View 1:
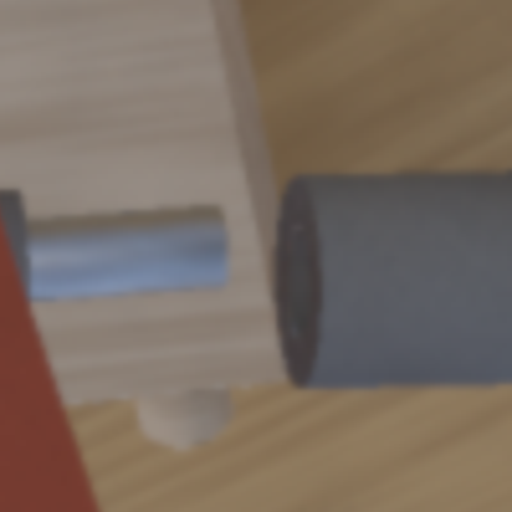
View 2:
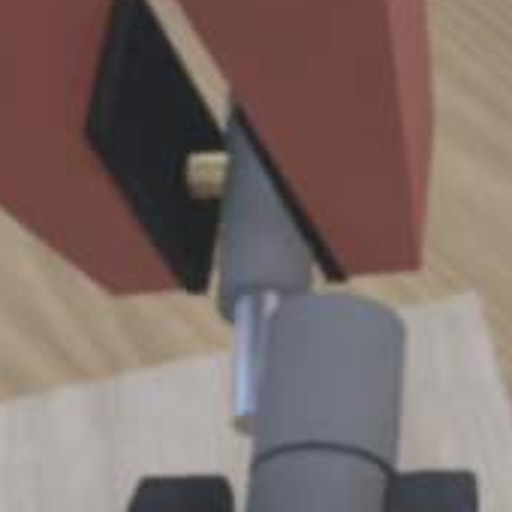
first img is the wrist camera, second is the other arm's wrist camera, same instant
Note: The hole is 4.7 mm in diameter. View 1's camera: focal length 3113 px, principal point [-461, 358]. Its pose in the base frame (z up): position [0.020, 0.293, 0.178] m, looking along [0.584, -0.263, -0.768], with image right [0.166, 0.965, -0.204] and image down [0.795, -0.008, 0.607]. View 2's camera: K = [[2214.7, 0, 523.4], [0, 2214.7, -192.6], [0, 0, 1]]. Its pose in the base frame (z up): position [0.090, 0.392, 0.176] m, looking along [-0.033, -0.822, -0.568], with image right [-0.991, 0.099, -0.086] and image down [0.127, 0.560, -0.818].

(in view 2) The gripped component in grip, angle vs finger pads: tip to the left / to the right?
right
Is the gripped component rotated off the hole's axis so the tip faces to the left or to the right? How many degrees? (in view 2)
4 deg right
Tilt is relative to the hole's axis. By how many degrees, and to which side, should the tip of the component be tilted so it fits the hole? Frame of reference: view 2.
4° to the left
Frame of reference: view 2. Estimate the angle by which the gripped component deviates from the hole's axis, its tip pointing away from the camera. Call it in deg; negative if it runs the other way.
-1
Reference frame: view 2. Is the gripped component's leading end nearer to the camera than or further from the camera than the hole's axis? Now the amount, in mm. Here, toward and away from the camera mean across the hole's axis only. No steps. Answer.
14 mm further
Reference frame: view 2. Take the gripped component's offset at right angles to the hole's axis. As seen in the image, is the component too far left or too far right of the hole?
Too far left
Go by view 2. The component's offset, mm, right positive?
-5 mm
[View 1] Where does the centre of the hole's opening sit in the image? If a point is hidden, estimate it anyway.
[297, 282]
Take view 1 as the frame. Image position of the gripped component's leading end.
[222, 246]
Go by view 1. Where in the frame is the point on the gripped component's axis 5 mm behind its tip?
[117, 253]
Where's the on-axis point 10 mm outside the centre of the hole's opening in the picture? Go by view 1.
[66, 287]
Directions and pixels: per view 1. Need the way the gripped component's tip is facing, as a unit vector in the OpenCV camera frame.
[0.99, -0.07, -0.08]
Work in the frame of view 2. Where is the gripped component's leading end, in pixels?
[260, 424]
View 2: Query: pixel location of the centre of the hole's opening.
[336, 329]
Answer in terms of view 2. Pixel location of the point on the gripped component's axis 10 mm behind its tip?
[264, 301]
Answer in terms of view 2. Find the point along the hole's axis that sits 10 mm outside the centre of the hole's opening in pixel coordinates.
[347, 201]
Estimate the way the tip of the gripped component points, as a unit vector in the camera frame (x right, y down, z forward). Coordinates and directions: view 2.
[0.05, 0.71, -0.70]
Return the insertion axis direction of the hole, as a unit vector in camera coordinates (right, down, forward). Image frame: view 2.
[-0.02, 0.72, -0.69]
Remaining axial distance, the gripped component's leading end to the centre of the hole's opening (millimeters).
0 mm
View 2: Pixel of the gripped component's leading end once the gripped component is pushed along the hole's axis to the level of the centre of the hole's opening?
[259, 428]
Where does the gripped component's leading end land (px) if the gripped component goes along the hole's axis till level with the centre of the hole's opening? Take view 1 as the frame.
[228, 246]
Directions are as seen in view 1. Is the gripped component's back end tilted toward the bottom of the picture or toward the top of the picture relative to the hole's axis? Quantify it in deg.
3 deg down
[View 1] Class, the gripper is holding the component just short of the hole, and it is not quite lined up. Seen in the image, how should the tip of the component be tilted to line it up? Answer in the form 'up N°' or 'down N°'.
down 3°
